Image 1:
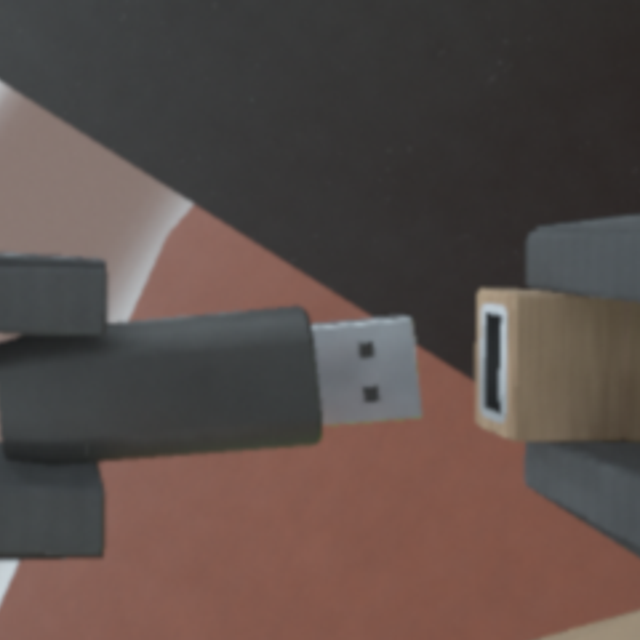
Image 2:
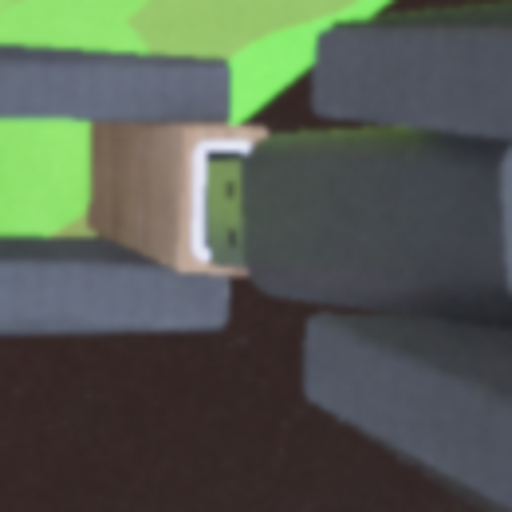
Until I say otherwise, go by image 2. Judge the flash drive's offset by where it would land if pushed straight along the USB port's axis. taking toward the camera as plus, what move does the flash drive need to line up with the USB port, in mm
-4.7 mm

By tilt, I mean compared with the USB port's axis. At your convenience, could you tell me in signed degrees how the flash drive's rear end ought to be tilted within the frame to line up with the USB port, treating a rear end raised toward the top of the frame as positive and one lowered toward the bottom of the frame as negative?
-7.7°

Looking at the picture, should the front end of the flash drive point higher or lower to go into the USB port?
higher

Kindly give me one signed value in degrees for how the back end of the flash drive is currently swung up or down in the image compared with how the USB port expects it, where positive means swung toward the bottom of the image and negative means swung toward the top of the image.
-7.7°

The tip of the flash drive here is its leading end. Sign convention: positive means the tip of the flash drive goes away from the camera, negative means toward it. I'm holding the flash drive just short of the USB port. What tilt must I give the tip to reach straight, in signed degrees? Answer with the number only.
3.5

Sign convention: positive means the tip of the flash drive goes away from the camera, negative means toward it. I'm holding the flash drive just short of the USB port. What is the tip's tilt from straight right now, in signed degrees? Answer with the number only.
-3.5
